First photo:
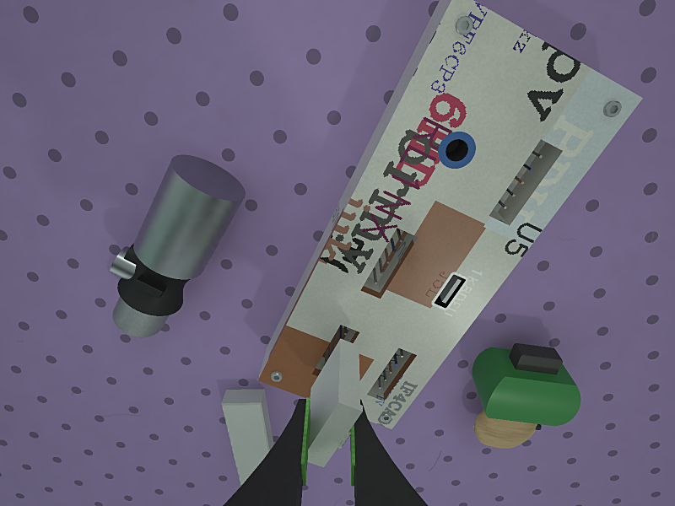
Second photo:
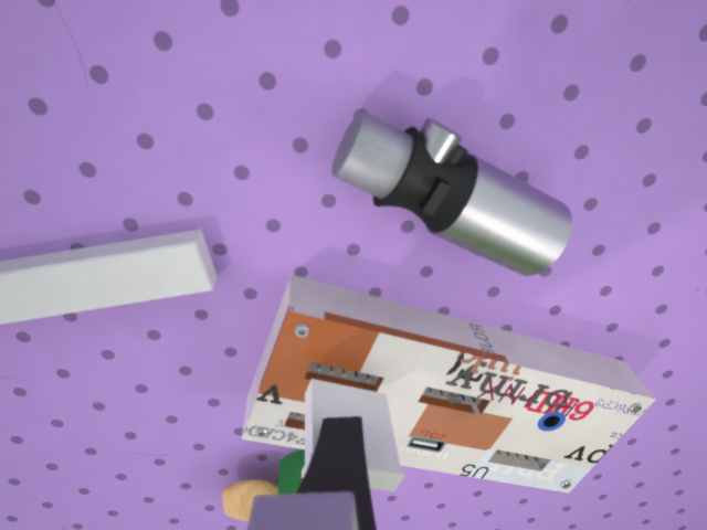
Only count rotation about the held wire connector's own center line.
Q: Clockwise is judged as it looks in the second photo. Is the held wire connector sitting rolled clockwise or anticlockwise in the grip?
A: clockwise

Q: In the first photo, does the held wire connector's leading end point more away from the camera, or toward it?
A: away

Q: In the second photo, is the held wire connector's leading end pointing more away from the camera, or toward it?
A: away
